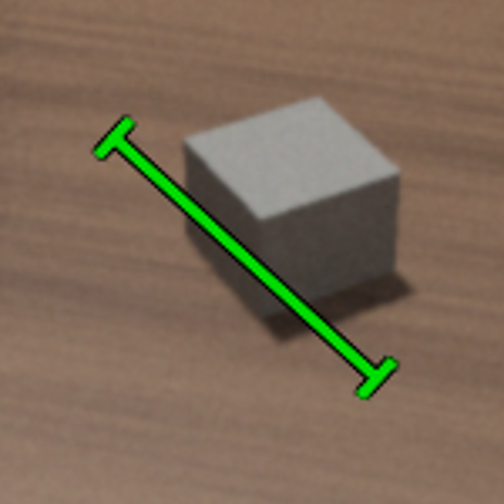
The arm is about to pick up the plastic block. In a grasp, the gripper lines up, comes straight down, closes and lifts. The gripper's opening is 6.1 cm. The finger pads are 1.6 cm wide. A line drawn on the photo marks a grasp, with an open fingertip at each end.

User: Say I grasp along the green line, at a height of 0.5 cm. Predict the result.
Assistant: It's held firmly, and lifts cleanly.
